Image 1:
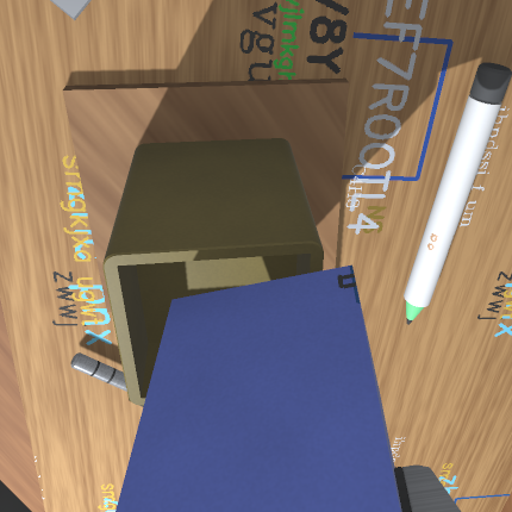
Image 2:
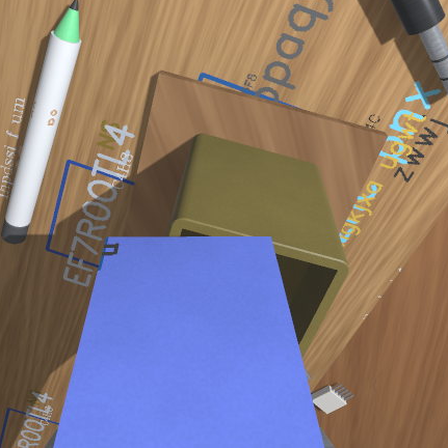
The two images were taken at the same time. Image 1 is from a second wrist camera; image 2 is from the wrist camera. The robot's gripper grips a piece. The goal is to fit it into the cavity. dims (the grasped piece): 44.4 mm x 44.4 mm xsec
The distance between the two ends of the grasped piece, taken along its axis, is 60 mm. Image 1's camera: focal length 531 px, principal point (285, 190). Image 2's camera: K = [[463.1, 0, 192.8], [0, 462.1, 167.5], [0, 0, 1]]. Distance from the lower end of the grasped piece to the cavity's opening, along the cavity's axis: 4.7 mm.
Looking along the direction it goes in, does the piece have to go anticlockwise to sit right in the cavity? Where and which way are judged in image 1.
No

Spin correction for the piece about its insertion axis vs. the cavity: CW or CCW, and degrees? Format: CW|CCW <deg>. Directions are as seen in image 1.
CW 14

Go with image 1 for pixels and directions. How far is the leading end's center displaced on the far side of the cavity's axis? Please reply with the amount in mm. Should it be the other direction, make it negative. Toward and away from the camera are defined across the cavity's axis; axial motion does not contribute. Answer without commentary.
4.0

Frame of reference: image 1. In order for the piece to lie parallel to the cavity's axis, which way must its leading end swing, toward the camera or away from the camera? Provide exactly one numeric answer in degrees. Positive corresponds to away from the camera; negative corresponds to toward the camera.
-1

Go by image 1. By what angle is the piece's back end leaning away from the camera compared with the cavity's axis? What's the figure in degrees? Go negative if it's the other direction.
-1

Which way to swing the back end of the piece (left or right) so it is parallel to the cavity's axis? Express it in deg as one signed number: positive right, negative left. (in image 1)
7

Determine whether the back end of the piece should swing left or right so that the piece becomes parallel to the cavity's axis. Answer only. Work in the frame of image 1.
Right

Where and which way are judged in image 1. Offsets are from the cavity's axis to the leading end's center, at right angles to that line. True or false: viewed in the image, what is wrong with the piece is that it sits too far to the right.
True

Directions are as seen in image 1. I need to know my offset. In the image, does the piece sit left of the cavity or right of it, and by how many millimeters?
Right of it, 15.4 mm

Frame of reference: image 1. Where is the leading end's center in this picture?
(282, 348)

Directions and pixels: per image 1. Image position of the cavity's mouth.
(220, 330)

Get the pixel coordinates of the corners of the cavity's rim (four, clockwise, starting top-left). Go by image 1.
(117, 265), (310, 253), (304, 383), (140, 398)

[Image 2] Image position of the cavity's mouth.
(237, 306)

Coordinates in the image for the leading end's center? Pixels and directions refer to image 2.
(188, 297)

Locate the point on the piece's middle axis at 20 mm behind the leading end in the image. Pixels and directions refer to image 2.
(188, 354)

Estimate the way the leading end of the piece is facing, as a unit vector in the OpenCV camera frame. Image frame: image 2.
[-0.01, -0.49, 0.87]

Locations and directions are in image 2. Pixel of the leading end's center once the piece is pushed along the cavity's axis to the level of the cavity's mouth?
(190, 286)

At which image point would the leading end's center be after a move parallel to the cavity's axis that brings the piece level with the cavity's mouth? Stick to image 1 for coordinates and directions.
(280, 334)

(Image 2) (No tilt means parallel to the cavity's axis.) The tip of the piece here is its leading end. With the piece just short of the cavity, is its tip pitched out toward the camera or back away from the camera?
Out toward the camera

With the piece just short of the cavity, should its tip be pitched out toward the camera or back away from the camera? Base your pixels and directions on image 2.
Back away from the camera
